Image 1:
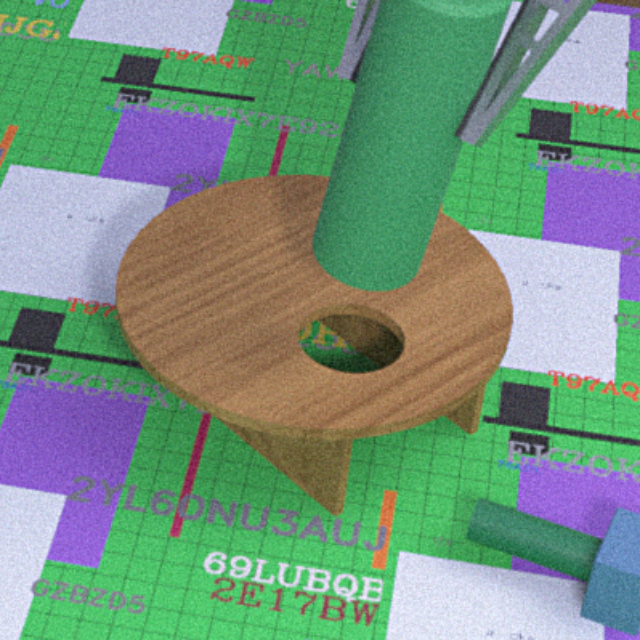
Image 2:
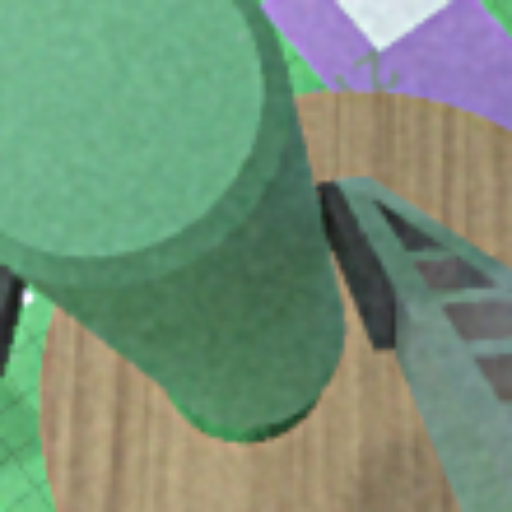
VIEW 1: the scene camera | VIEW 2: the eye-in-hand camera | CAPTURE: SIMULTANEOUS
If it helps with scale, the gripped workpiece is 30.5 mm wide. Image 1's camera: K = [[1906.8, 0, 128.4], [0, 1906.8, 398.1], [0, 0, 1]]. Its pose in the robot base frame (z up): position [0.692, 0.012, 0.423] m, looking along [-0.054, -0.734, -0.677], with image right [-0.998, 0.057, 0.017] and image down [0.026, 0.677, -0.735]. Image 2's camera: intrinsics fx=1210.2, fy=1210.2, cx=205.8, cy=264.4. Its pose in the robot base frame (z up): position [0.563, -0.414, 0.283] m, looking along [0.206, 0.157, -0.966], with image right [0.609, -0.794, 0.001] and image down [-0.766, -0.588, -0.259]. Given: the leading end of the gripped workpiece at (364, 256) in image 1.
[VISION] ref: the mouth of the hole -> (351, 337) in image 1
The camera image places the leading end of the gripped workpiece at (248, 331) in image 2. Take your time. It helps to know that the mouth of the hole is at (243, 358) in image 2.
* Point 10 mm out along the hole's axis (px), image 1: (354, 310)
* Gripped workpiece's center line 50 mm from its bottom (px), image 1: (408, 118)
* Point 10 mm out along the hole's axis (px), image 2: (245, 347)
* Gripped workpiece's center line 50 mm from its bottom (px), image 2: (195, 248)
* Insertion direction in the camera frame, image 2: [0.00, 0.26, 0.97]
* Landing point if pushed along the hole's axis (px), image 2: (243, 364)
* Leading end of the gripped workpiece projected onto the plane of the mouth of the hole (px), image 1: (354, 336)
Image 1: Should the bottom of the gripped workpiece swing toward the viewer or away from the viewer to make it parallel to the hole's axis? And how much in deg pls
Toward, 5 deg
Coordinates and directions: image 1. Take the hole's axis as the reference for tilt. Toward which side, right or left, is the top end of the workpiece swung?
right
